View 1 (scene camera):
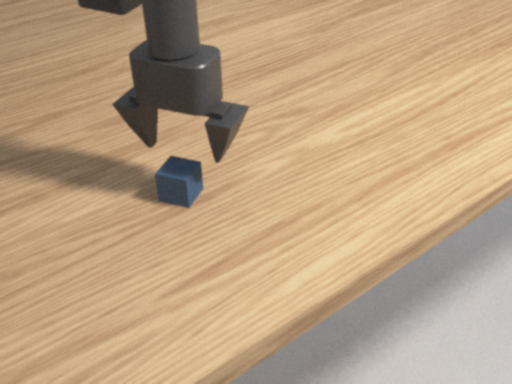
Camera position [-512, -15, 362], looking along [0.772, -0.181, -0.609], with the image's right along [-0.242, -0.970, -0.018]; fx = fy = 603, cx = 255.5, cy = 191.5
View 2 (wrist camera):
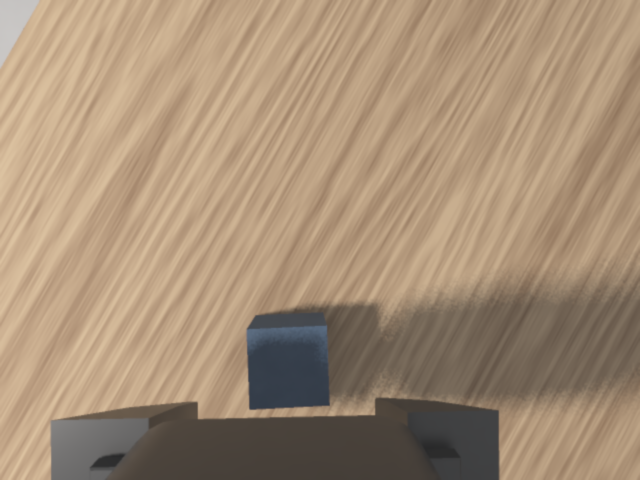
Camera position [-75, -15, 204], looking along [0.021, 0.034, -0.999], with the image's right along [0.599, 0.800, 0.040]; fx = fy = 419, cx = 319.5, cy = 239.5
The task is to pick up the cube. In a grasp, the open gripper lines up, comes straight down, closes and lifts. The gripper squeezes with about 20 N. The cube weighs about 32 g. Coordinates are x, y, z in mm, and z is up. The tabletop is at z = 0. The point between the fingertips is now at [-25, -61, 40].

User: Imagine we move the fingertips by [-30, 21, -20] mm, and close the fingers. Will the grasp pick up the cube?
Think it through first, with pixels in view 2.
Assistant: Open fingertips: [208, 311] and [365, 309]
Their height above the table: 20 mm
Way in: clear.
The fingers overlap it by 13 mm from their tips.
Width at the pads: 32 mm
Once gripped, the pads press on it head-on.
Weight: about 32 g
Center of mass: [289, 356], 16 mm horizontally from the middle of where it's gripped
The pads can hold that.
Answer: Yes

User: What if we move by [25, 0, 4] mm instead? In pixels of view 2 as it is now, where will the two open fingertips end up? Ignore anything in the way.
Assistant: [234, 471] and [414, 466]

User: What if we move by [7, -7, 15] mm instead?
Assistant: [184, 460] and [379, 455]

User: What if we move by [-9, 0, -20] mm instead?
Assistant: [197, 380] and [355, 377]
